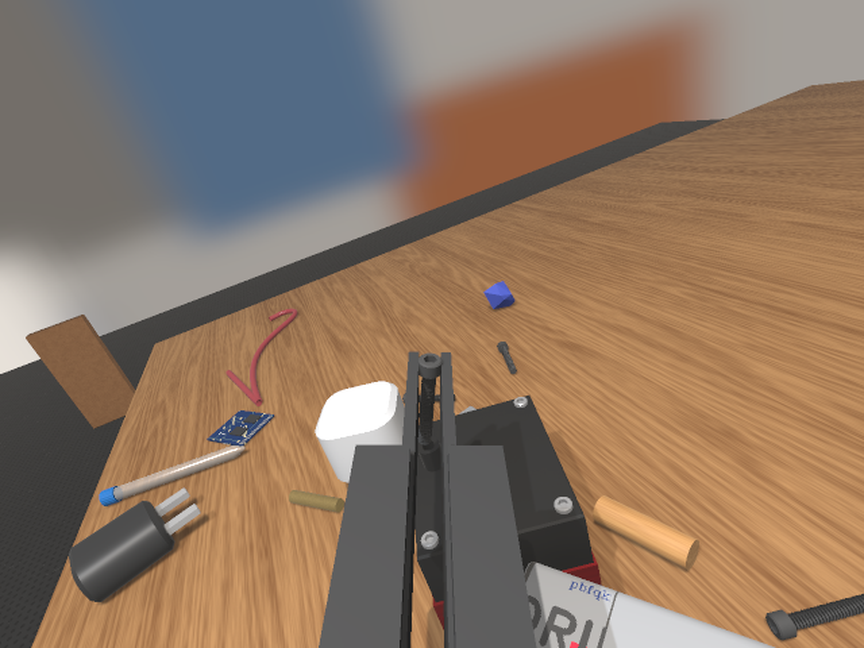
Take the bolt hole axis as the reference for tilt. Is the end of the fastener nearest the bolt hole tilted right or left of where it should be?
left

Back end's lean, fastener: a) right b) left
a

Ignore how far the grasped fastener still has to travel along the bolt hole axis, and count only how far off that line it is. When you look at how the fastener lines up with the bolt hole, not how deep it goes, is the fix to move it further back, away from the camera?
Yes

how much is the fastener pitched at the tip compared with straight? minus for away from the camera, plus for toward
-11°

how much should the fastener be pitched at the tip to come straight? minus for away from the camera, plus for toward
+11°
